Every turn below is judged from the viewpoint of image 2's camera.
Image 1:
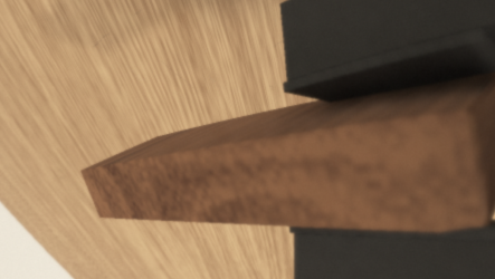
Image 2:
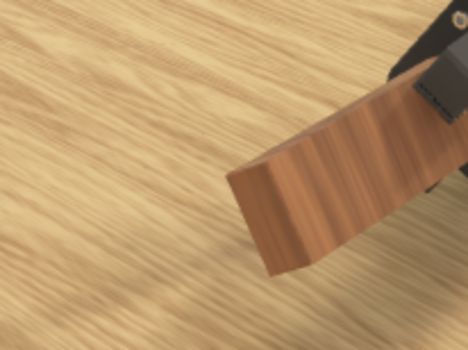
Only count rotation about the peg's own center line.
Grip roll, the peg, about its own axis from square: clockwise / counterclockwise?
clockwise

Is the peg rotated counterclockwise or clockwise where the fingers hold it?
clockwise
